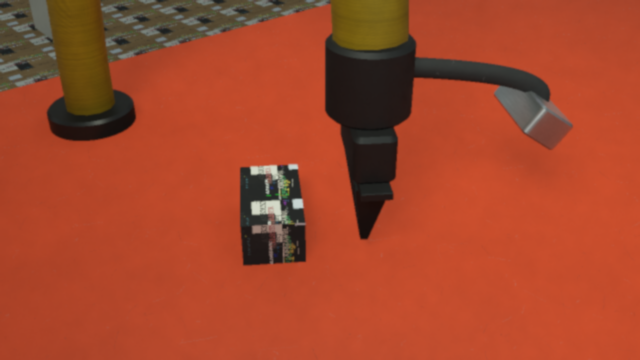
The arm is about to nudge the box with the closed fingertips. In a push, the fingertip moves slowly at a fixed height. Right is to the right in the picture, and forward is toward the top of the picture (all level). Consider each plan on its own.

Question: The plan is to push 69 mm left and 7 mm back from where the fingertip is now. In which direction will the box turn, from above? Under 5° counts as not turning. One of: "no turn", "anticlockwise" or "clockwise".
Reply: clockwise

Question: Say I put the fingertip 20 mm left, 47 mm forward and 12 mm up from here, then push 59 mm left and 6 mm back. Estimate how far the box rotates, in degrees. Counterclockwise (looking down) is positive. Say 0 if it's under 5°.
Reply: 18

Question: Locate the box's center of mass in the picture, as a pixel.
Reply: (271, 212)
